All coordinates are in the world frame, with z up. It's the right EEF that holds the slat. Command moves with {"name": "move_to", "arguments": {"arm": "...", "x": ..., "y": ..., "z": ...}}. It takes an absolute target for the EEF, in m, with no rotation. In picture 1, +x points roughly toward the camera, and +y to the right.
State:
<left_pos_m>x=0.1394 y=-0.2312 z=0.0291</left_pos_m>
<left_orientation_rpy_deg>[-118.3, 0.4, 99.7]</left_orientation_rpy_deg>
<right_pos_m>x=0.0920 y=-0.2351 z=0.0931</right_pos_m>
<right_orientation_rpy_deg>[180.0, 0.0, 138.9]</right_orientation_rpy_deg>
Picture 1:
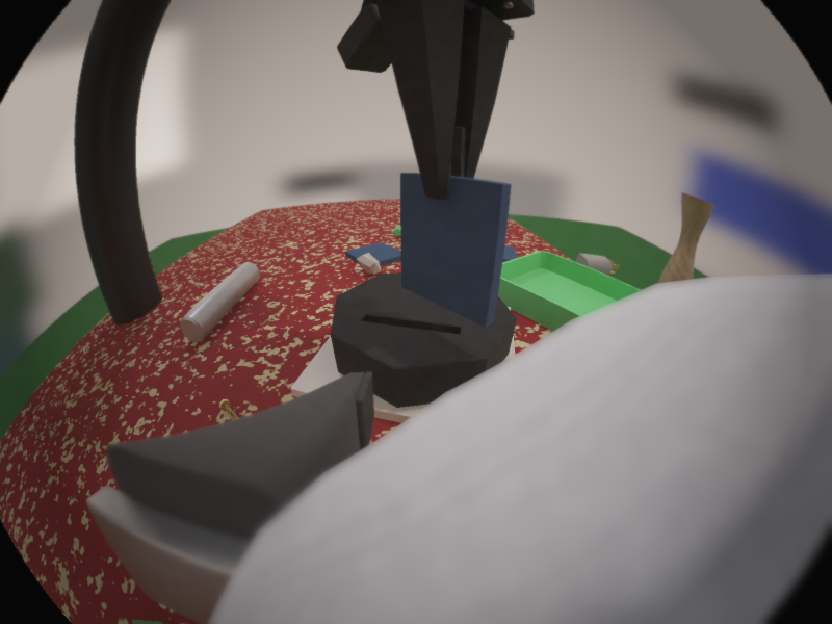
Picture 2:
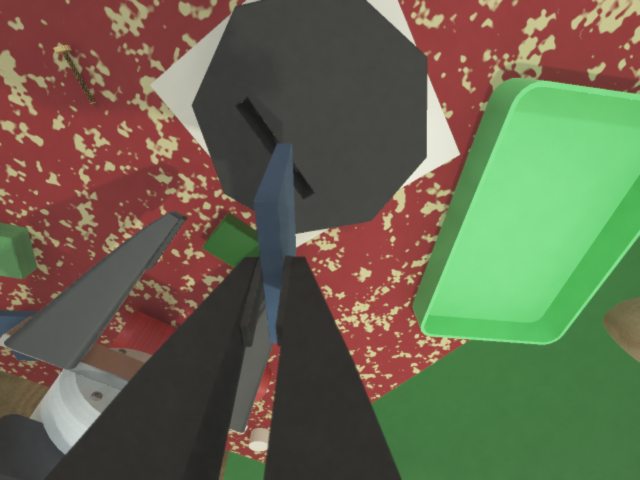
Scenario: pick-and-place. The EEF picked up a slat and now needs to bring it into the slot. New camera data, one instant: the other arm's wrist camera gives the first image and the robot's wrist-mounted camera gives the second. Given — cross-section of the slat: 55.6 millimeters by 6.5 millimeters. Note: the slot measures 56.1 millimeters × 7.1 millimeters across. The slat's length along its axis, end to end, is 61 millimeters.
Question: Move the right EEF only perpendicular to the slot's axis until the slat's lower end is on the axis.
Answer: {"name": "move_to", "arguments": {"arm": "right", "x": 0.0840, "y": -0.2526, "z": 0.0931}}
